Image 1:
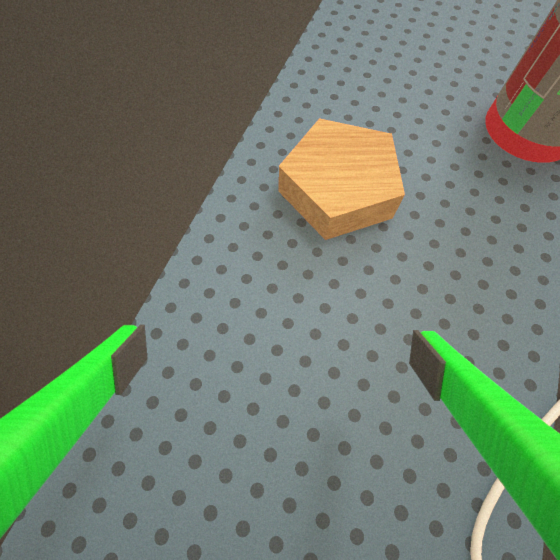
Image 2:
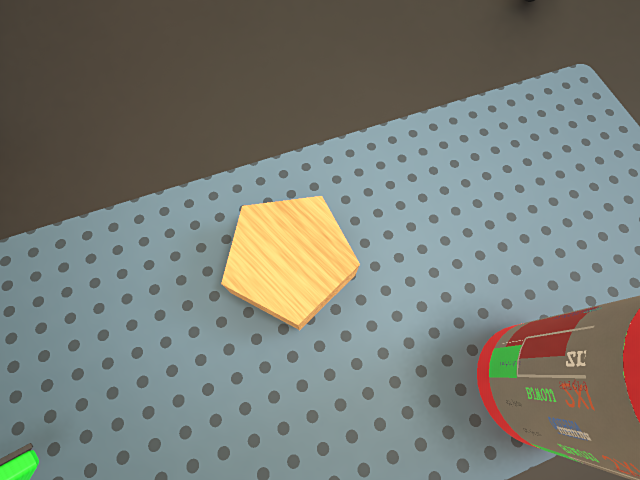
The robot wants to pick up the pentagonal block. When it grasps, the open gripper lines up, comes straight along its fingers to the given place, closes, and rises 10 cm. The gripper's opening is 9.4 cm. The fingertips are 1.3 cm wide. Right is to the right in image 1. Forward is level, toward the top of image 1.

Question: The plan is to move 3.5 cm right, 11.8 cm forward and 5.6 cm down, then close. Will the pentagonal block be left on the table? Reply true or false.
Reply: false

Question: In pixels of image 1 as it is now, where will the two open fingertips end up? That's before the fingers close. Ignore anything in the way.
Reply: (260, 178) and (410, 181)

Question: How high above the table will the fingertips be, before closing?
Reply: 1.3 cm

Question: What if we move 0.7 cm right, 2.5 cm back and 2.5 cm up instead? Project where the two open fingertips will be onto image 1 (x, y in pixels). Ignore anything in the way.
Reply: (130, 407) and (481, 414)

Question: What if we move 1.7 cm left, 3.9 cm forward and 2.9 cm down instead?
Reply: (143, 276) and (342, 280)
